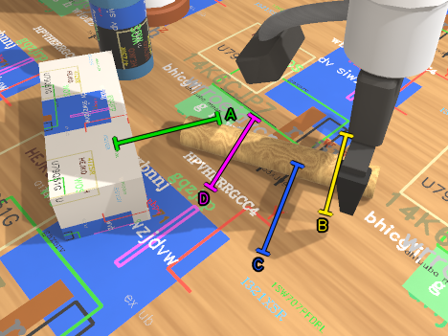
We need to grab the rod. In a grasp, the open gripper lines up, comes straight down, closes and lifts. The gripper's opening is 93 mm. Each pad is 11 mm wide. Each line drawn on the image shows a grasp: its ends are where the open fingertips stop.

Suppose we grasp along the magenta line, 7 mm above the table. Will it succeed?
Yes.
